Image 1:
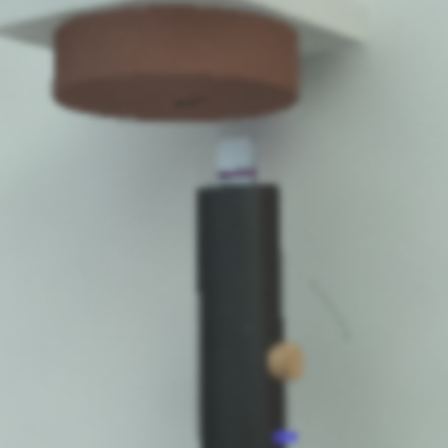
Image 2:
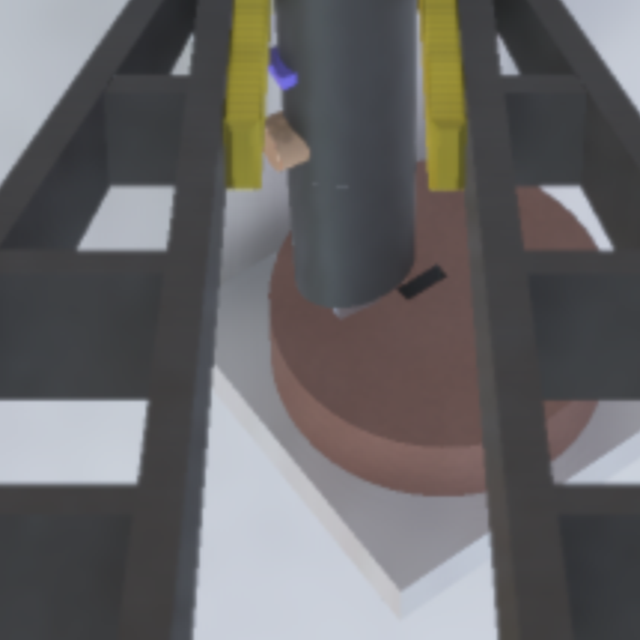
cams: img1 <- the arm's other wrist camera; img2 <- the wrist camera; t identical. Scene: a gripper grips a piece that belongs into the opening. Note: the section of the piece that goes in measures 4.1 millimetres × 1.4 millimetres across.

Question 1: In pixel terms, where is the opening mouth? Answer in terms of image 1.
(189,102)
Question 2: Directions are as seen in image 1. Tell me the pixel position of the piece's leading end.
(236,139)
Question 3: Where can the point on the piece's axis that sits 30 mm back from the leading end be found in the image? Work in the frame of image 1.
(242,408)
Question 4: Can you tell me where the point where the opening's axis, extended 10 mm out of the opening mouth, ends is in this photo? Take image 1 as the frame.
(188,187)
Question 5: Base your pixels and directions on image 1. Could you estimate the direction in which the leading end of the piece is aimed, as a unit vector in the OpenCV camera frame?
[-0.02, -0.99, 0.15]
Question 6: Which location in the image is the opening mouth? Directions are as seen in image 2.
(422,282)
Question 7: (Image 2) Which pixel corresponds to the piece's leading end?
(356,305)
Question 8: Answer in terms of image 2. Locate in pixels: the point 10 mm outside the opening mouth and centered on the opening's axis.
(425,210)
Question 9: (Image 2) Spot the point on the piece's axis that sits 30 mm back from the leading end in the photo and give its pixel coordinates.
(348,68)
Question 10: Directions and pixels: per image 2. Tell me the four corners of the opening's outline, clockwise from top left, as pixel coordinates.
(396,288), (437,263), (448,276), (407,301)
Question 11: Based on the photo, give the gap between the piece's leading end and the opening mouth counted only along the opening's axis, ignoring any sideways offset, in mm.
5.5 mm
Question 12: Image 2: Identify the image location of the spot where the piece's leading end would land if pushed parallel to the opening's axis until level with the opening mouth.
(356,343)
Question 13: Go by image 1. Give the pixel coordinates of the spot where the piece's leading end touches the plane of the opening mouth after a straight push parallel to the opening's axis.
(236,91)
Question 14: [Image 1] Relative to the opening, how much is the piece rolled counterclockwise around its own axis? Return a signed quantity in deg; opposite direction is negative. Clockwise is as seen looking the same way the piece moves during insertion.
-9
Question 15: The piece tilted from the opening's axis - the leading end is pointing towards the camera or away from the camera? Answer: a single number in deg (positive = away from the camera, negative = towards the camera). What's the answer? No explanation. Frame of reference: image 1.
1
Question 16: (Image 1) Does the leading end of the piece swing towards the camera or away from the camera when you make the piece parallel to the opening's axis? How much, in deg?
towards, 1°
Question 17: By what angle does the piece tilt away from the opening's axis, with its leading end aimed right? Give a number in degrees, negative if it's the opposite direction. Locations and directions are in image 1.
-1
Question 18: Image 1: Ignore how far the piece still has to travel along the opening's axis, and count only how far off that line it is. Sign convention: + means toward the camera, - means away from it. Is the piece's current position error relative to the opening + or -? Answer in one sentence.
The error is +.
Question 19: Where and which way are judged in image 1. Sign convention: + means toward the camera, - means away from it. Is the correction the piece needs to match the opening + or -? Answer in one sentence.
The correction is -.
